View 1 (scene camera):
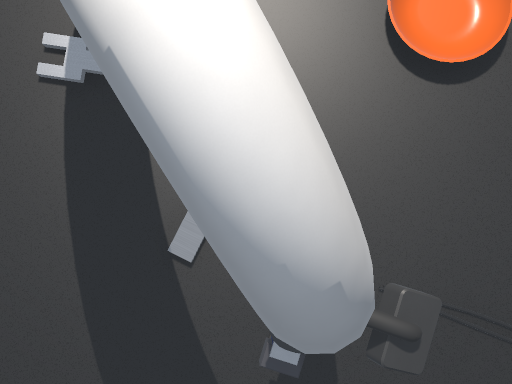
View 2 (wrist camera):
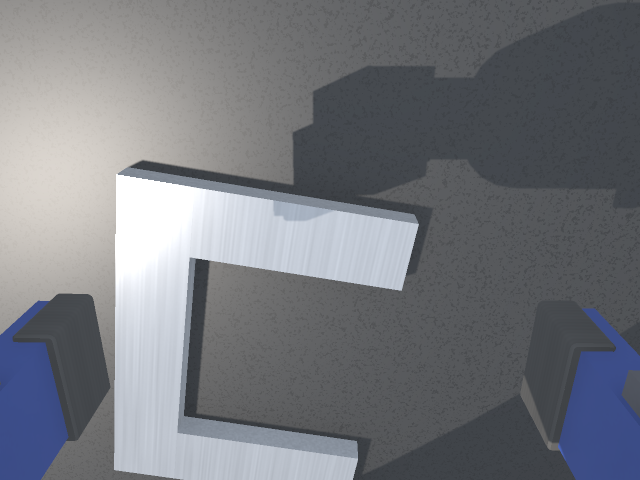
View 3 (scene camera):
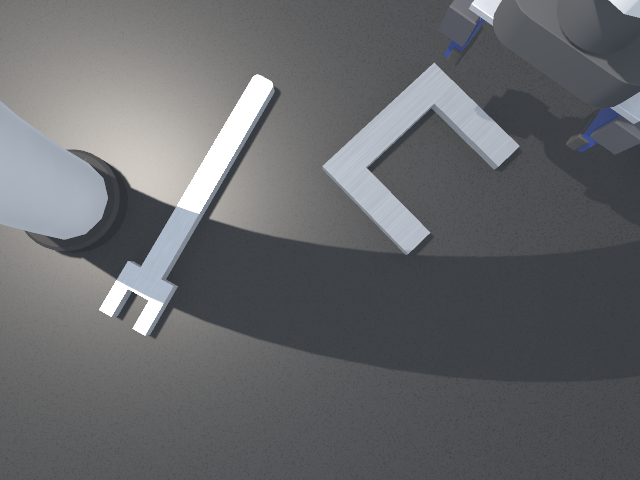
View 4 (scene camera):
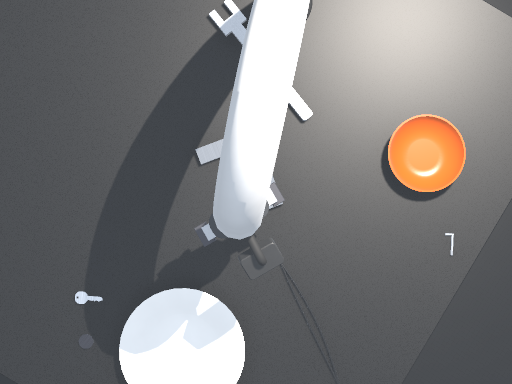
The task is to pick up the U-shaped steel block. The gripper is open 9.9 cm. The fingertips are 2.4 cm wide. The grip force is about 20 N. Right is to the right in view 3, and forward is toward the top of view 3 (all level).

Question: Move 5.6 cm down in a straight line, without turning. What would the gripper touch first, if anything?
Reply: Nothing
